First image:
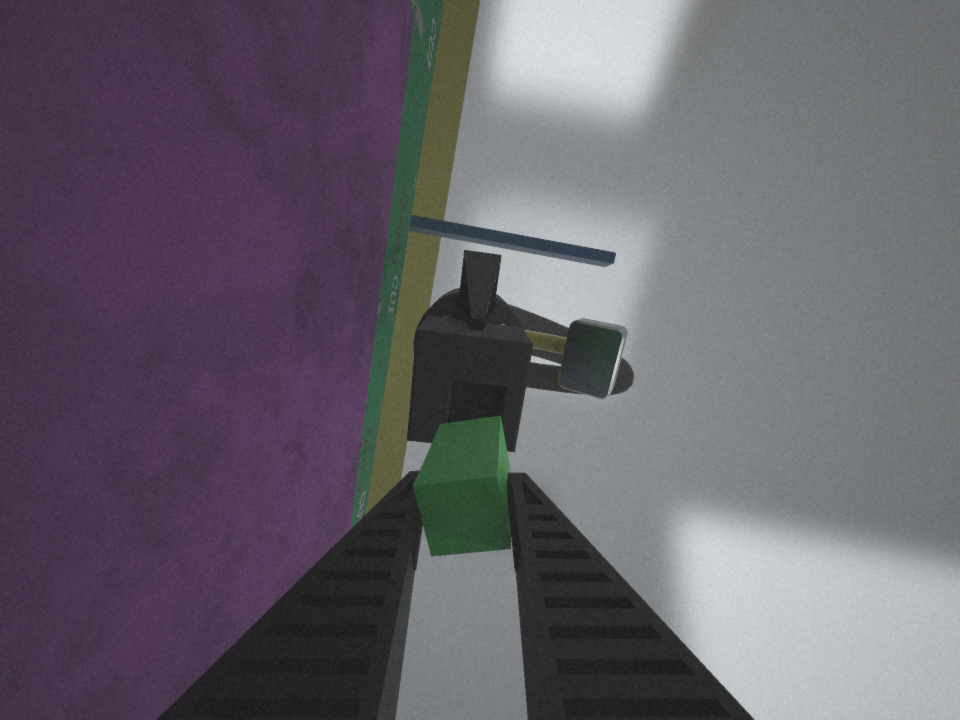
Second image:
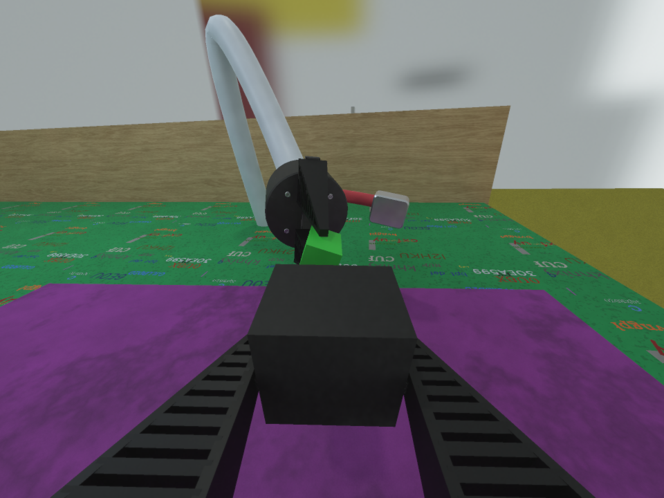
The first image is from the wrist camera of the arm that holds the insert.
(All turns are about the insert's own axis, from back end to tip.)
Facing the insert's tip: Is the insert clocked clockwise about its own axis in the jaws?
yes
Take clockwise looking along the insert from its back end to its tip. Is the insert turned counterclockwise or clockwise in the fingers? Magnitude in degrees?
counterclockwise, 12°
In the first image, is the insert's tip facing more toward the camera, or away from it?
away
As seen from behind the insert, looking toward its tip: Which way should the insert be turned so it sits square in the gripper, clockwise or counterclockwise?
clockwise
